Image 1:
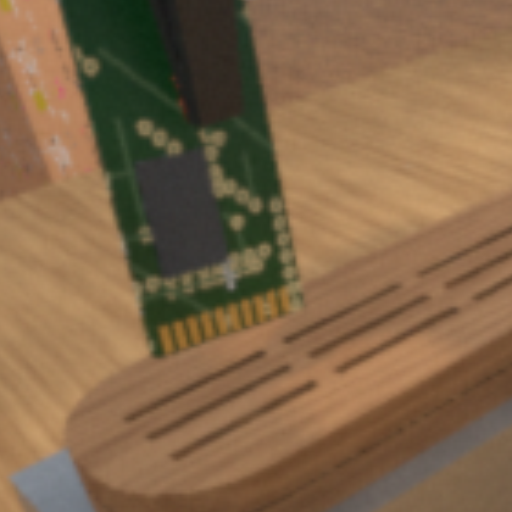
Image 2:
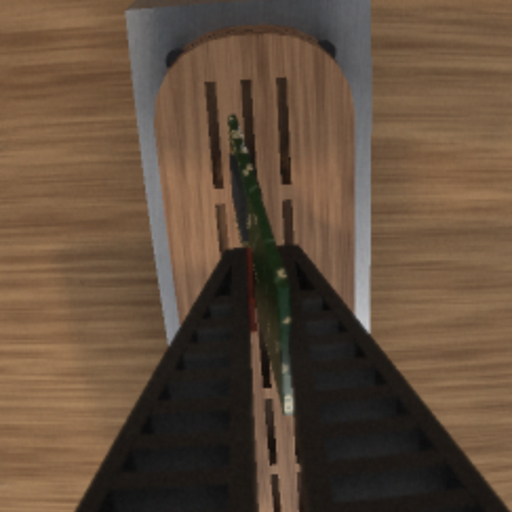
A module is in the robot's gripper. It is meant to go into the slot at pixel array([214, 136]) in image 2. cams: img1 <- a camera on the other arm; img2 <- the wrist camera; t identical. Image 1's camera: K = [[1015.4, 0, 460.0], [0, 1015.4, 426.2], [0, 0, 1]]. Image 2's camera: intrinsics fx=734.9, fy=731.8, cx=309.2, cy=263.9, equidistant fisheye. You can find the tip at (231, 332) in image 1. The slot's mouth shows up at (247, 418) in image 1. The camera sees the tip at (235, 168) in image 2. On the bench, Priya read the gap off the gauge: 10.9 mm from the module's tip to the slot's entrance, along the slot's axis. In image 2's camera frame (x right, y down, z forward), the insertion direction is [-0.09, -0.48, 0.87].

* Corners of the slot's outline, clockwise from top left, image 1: (168, 455), (312, 380), (320, 384), (175, 461)
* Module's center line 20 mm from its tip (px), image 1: (198, 186)
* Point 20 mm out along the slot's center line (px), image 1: (208, 290)
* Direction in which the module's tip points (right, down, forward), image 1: [0.12, 0.90, 0.42]
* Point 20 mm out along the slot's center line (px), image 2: (210, 171)
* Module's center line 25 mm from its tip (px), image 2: (253, 236)
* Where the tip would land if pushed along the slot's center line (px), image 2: (235, 149)
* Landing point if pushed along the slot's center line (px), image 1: (250, 398)
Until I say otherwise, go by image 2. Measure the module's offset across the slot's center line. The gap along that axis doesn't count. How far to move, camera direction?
3 mm toward the camera.
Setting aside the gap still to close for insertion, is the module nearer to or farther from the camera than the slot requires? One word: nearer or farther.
farther
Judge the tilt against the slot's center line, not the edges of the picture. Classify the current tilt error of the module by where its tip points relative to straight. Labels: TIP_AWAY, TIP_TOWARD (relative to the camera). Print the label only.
TIP_TOWARD
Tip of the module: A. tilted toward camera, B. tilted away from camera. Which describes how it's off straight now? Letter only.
A
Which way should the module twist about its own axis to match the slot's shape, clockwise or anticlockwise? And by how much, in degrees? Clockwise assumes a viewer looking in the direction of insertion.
0.0 degrees
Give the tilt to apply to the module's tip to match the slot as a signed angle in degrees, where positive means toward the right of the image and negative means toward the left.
+7.5°
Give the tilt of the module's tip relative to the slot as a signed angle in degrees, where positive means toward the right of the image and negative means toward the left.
-7.5°
